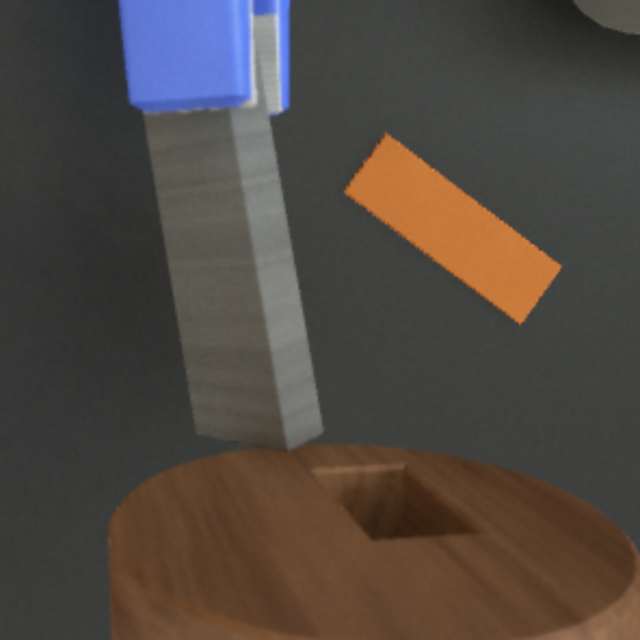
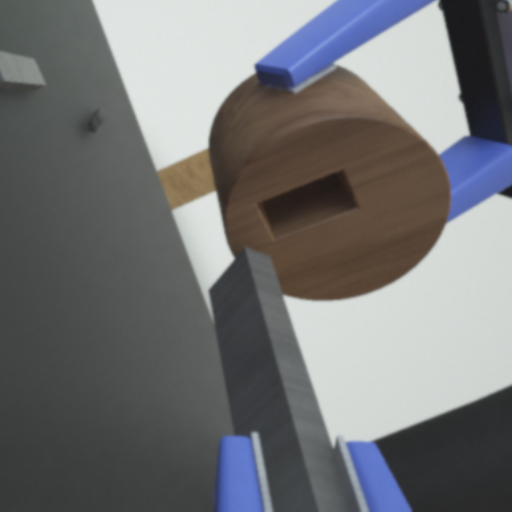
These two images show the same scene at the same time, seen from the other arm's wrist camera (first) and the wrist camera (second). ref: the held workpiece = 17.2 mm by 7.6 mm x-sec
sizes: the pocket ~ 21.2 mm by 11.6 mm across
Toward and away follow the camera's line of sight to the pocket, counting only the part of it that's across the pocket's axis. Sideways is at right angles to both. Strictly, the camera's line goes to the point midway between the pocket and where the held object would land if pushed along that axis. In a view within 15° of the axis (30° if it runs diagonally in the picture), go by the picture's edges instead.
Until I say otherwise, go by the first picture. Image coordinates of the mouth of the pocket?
(390, 497)

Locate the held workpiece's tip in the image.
(258, 436)

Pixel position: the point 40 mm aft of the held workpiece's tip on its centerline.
(210, 155)

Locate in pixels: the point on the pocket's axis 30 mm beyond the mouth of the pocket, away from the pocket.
(377, 237)

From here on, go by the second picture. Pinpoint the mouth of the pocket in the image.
(307, 206)

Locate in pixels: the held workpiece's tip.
(238, 272)

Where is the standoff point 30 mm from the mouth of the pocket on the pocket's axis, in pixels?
(349, 296)

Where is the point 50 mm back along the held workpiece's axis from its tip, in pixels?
(293, 493)

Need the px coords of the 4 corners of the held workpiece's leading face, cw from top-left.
(244, 247), (267, 255), (231, 295), (210, 288)

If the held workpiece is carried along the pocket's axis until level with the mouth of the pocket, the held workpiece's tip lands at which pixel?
(237, 269)

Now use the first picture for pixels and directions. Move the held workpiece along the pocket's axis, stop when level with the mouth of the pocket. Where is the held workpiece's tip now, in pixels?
(258, 444)

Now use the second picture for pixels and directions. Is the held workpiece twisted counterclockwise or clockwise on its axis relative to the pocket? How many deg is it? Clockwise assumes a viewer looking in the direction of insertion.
Counterclockwise, 35 degrees

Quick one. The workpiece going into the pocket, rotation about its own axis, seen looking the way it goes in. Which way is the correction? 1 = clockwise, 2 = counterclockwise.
1

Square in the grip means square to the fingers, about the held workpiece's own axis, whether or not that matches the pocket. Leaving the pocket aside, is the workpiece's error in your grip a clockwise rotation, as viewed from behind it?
Yes

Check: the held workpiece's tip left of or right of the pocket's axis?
Left

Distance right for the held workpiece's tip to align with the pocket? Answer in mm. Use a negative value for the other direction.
21.0

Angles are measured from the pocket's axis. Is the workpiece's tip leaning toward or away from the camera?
It's leaning toward the camera.

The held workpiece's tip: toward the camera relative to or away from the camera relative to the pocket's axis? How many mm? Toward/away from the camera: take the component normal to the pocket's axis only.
Away, 12.9 mm

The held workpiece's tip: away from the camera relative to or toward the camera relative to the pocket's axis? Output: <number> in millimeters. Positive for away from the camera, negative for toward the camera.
12.9
